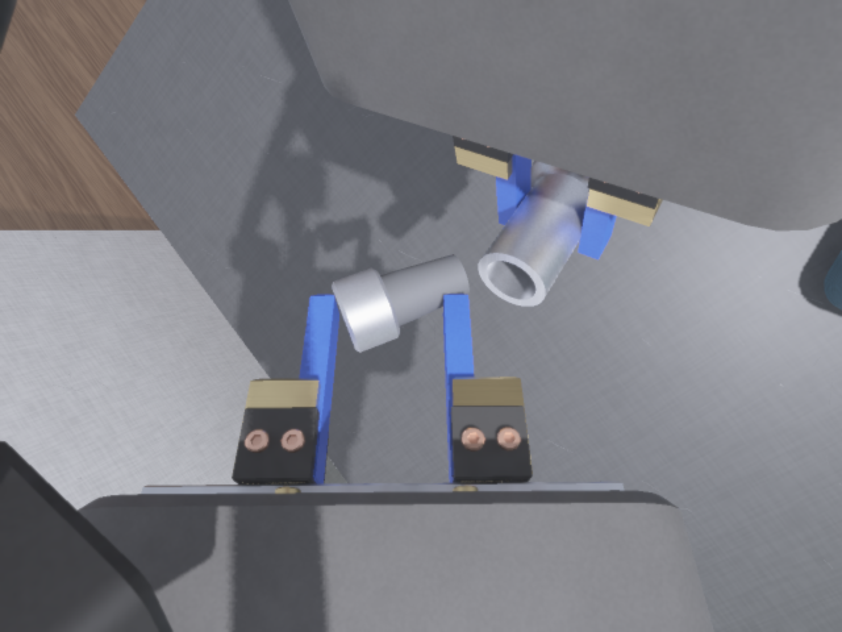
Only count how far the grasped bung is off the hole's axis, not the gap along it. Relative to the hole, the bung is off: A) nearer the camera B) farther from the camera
B
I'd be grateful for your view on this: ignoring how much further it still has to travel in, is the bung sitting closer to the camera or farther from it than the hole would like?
farther
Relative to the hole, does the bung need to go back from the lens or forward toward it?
Forward toward the lens, 4.3 mm.
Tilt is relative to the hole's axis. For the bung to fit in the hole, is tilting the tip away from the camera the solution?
Yes
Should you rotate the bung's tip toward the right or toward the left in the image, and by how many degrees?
Toward the left, 33.0°
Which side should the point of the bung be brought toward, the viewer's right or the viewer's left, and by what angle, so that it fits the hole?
The viewer's left, 33.0°
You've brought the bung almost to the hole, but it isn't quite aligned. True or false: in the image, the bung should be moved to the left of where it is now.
False
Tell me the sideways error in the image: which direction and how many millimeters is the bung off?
Left, 13.2 mm
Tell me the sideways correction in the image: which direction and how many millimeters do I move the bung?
Right, 13.2 mm
